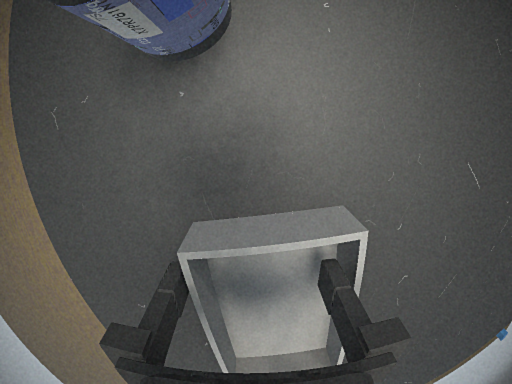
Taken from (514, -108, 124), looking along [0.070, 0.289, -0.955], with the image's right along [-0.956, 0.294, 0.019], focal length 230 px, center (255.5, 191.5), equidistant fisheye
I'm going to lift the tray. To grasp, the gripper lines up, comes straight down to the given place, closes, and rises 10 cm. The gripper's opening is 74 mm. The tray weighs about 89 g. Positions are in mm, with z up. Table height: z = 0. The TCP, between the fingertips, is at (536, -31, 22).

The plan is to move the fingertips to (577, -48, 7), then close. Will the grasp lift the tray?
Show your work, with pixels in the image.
Open fingertips: (132, 251) and (243, 255)
Their height above the table: 7 mm
Way in: clear.
The fingers overlap it by 28 mm from their tips.
Width at the pads: 6 mm
Once gripped, the pads press on it head-on.
Weight: about 89 g
Center of mass: (278, 314), 70 mm horizontally from the middle of where it's gripped
The pads can hold that.
Answer: Yes.
